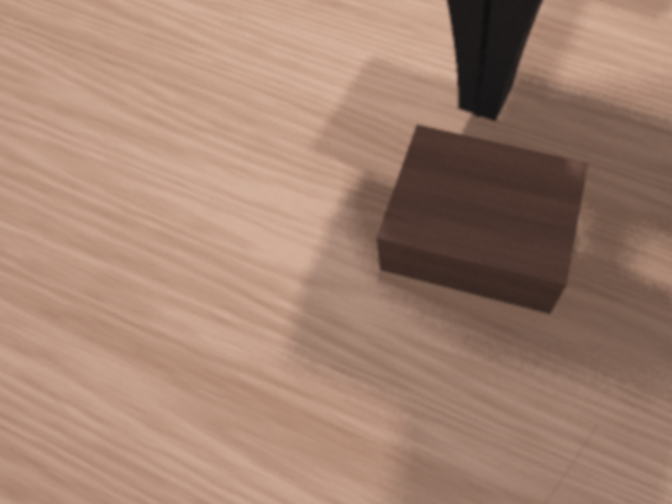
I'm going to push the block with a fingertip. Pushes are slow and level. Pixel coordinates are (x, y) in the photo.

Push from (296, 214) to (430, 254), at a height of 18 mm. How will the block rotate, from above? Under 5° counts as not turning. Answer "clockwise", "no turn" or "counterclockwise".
counterclockwise
